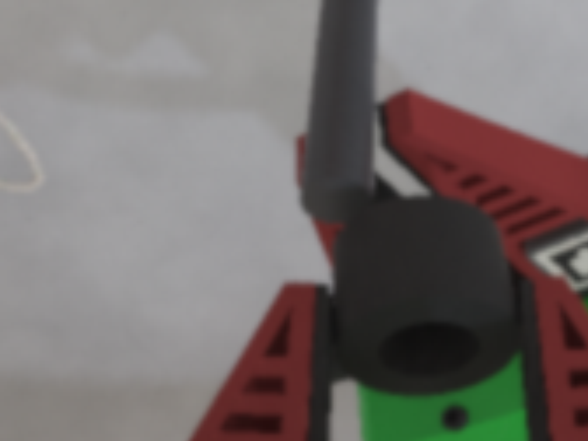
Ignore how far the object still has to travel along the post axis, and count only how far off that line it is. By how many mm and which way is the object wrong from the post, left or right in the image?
10.0 mm right
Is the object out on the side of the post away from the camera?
Yes
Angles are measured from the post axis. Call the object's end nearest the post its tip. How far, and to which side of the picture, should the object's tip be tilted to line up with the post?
4° to the right
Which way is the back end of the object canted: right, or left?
It's canted right.
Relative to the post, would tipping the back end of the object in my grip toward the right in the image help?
No
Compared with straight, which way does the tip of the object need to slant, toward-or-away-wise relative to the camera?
Toward the camera
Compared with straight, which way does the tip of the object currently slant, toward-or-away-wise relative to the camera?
Away from the camera
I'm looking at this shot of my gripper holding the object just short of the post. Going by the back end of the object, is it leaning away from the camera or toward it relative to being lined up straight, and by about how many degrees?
Toward the camera, 3°
